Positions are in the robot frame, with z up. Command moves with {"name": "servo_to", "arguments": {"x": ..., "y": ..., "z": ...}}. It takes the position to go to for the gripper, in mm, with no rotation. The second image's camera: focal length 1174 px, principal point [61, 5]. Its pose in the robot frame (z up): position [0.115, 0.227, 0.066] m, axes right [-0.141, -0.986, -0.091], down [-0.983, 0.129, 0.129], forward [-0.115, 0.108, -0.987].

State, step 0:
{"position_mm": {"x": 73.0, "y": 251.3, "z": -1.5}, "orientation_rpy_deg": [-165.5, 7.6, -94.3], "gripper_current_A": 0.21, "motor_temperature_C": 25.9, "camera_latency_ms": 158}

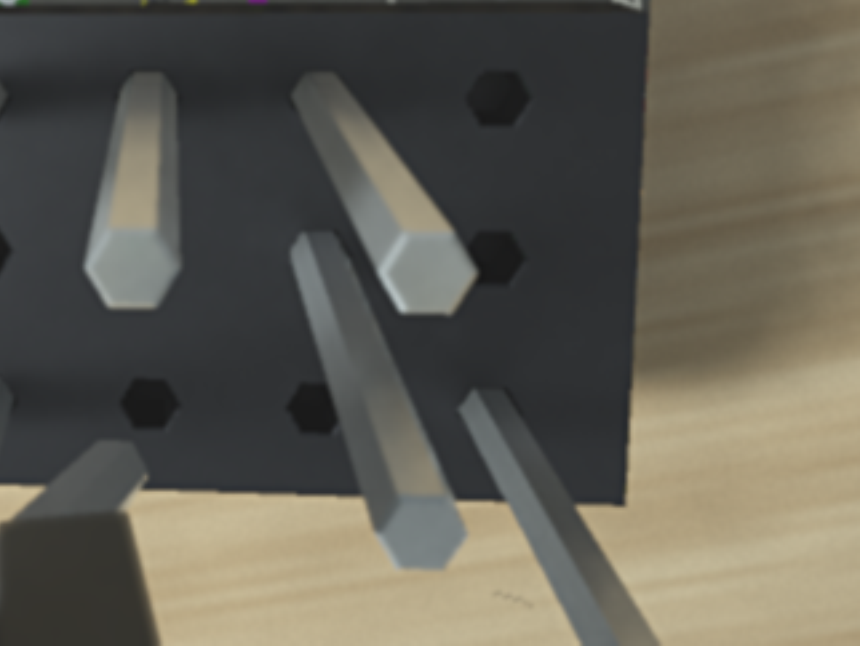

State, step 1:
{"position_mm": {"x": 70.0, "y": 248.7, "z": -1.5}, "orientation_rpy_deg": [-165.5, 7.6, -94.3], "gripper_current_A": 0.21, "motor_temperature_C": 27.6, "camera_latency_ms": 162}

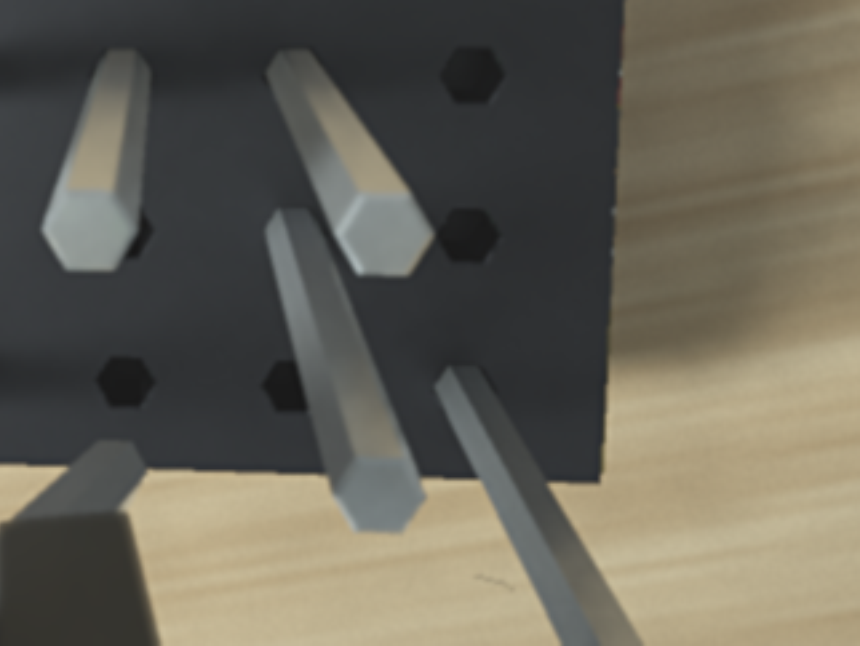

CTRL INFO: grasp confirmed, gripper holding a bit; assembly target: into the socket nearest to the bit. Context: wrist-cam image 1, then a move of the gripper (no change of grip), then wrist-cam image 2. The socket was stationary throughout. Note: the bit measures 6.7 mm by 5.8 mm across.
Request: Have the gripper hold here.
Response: {"name": "servo_to", "arguments": {"x": 70.0, "y": 248.7, "z": -1.5}}
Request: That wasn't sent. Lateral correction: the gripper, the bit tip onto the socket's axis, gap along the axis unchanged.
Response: {"name": "servo_to", "arguments": {"x": 67.0, "y": 249.2, "z": -1.5}}
